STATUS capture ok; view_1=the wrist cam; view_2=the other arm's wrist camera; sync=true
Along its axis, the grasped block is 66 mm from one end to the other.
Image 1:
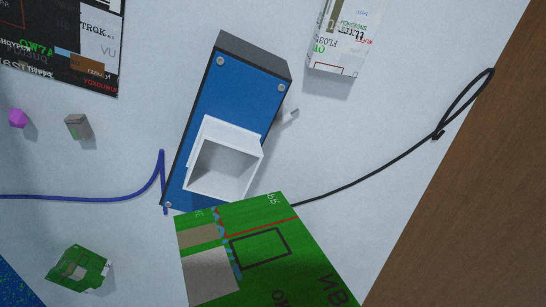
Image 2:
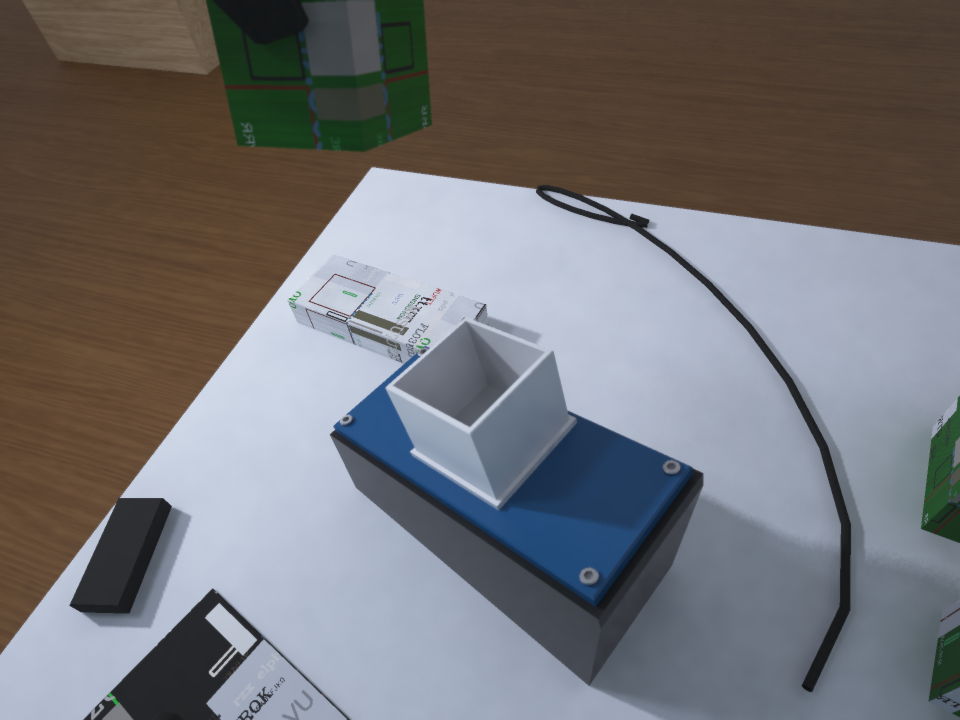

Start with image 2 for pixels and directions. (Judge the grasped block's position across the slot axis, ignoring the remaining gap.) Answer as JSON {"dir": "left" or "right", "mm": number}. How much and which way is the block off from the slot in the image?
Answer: {"dir": "left", "mm": 11.8}
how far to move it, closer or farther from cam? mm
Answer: closer, 15.5 mm
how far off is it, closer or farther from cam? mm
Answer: farther, 15.5 mm
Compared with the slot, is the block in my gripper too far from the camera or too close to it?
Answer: It's too far from the camera.
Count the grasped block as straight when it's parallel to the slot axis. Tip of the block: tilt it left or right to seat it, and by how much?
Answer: Right by 15°
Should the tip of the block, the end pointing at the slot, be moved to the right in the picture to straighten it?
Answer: Yes
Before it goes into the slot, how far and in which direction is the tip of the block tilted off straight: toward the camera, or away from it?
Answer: 9° toward the camera
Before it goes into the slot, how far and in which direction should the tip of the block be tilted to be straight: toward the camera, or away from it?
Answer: 9° away from the camera
